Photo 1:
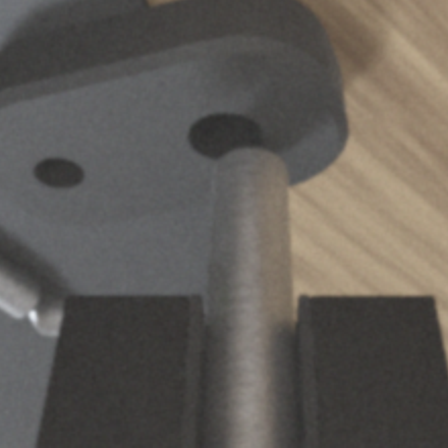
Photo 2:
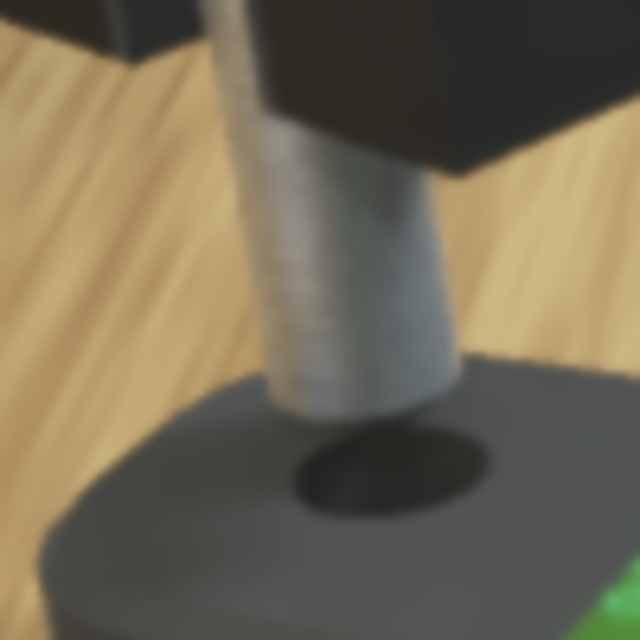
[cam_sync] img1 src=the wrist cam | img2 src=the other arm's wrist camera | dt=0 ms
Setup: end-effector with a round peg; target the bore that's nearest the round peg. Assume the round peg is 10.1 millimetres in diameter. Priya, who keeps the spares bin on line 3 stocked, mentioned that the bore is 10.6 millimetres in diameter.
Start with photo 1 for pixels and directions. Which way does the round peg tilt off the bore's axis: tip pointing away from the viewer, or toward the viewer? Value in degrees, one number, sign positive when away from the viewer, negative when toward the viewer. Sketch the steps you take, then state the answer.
If it were straight, the round peg would be seen about 56° from end-on
It's seen about 56° from end-on
Its back end leans 56 - 56 = 0°
Answer: 0
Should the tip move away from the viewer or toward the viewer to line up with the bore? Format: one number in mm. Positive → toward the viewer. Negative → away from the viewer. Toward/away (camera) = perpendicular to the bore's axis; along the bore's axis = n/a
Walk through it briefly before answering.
Photo 1: tip at [250, 160], bore at [225, 137]
Photo 2: tip at [370, 405], bore at [390, 471]
Let g be the gap along the axis, d the offset away from photo 1's camera, and s the offset to the right in photo 1
s ≈ 3.4 mm
In photo 1 it looks 2.8 mm out along the axis: 0.81 g + 0.59 d - 0.01 s = 2.8
In photo 2 it looks -0.5 mm across the axis (right is positive): 0.81 d - 0.58 s = -0.5
Solving: g = 2.2 mm, d = 1.8 mm
Answer: 1.8
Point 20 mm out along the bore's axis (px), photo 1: [221, 289]
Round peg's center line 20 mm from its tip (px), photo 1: [250, 318]
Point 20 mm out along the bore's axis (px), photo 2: [335, 129]
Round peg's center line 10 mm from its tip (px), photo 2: [343, 237]
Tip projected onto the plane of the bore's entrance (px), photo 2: [376, 441]
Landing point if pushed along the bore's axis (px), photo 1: [250, 145]
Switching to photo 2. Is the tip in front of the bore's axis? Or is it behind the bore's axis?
Behind
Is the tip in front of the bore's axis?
No
